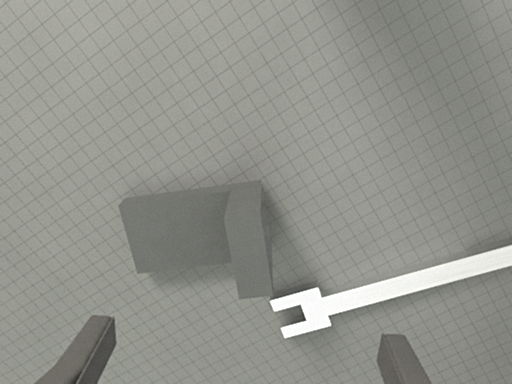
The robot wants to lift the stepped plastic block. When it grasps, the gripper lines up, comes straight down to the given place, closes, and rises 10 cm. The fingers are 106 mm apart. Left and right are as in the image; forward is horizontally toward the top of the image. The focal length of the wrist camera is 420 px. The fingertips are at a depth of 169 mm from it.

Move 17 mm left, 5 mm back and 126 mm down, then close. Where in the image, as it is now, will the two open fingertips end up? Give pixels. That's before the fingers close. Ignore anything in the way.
(153, 215) and (307, 224)

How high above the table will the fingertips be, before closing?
31 mm

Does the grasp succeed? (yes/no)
yes
